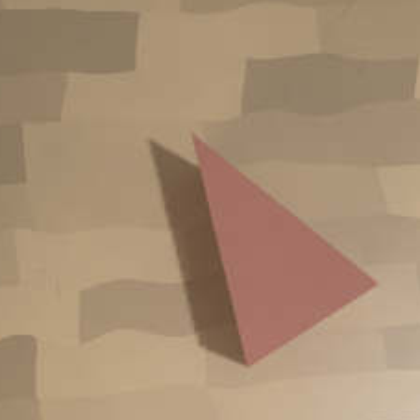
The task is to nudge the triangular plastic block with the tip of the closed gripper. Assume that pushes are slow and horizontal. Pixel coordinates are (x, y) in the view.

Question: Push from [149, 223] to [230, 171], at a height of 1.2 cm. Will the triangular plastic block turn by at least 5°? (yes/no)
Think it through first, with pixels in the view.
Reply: In the view, it goes mostly right.
The center of mass is at [270, 270].
The push's line passes above the center of mass.
Pushing right, above the center of mass, turns it clockwise.
Answer: yes
